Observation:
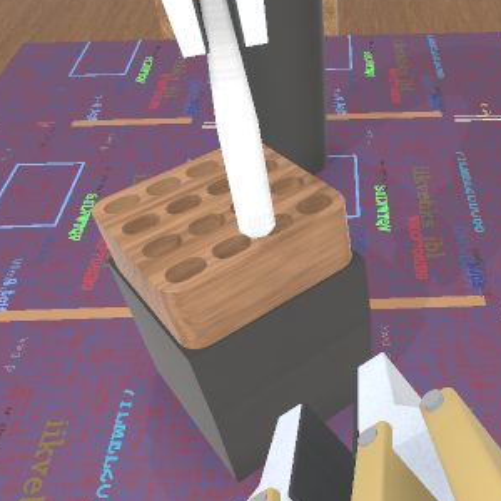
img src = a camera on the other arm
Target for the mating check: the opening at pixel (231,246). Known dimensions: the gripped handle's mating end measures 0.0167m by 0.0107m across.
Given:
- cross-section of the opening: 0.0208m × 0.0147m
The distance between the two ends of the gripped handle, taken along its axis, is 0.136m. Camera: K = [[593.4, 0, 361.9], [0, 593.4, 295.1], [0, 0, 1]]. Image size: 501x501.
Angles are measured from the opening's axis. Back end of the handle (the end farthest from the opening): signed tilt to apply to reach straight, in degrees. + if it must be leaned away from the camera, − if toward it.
2°
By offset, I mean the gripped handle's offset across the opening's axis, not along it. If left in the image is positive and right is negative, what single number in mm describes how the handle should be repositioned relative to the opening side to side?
+14 mm
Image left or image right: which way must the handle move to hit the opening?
Image left
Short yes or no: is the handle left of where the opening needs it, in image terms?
No
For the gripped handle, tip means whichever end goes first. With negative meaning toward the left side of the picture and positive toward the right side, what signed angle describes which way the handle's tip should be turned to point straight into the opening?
+3°
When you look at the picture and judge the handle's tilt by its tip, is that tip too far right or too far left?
The tip is too far left.
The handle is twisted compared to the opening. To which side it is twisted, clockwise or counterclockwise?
Clockwise
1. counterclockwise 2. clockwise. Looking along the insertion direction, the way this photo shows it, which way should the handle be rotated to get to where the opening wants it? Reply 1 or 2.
1
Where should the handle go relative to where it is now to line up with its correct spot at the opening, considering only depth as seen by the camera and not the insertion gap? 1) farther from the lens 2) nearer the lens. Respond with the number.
1
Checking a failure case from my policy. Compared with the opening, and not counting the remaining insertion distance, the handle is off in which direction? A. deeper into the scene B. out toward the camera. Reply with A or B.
B
